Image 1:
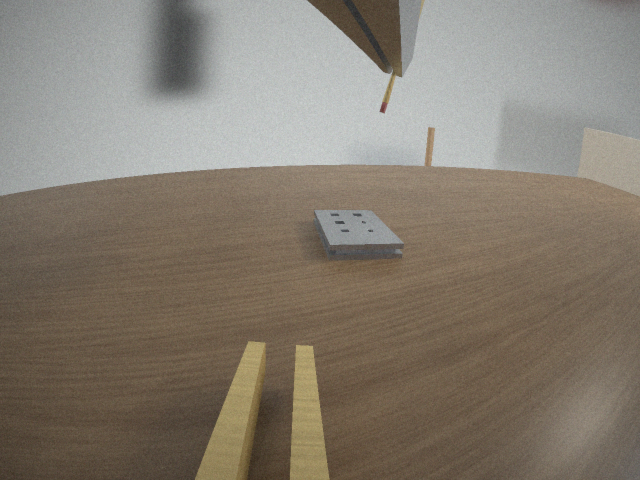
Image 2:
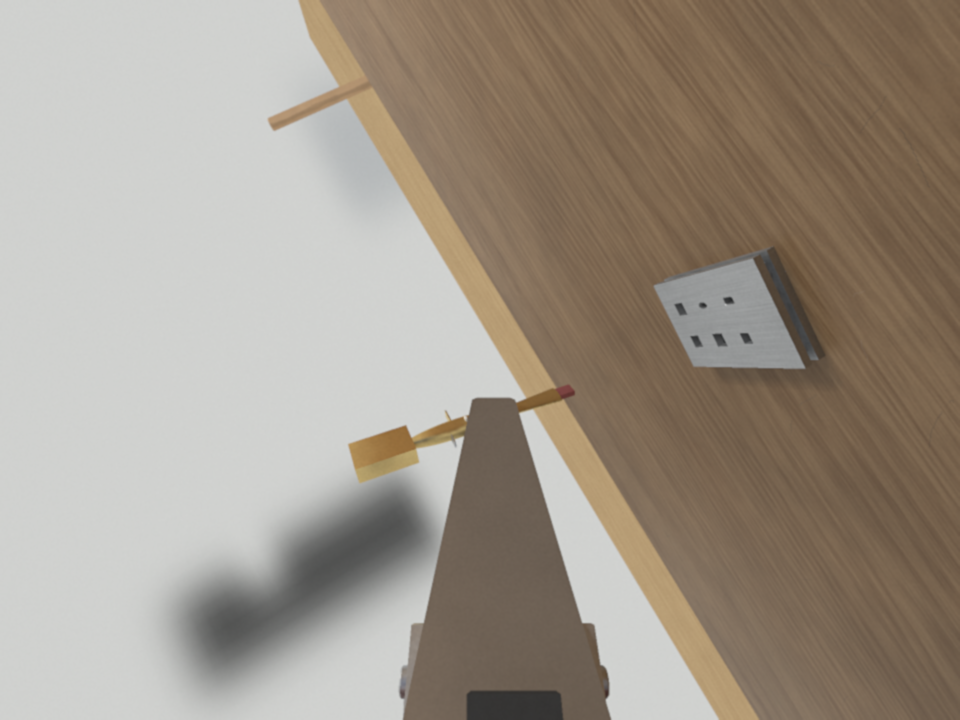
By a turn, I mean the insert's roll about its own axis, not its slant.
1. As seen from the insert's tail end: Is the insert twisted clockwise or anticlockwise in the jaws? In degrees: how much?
10° anticlockwise
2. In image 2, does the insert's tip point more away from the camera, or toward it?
Away
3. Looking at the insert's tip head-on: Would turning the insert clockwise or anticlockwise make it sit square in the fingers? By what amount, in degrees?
10° anticlockwise
